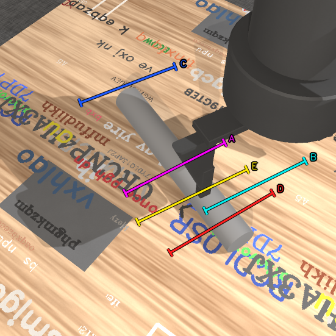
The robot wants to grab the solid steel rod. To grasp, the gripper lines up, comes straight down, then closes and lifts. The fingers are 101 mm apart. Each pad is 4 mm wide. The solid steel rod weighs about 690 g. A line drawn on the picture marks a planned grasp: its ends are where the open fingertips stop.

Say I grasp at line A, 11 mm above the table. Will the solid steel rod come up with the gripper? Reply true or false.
true
